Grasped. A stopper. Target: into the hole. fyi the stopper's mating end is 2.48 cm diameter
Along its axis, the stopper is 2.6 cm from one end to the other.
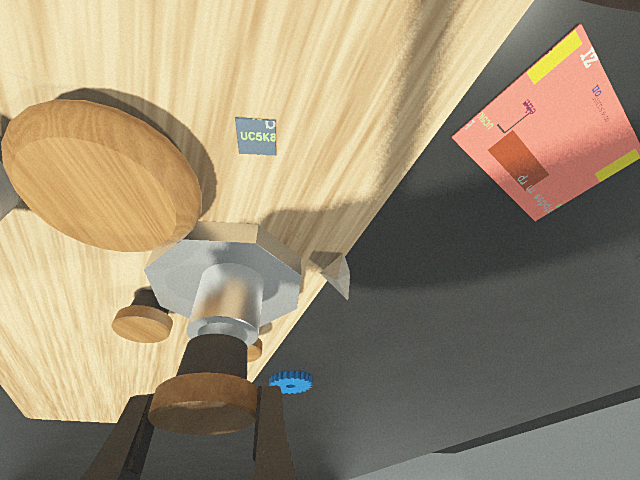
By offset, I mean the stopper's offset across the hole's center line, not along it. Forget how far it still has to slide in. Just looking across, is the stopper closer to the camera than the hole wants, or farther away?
closer
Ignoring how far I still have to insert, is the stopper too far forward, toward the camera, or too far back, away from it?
It's too far forward.
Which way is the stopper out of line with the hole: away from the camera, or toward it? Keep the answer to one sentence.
It is out of line toward the camera.
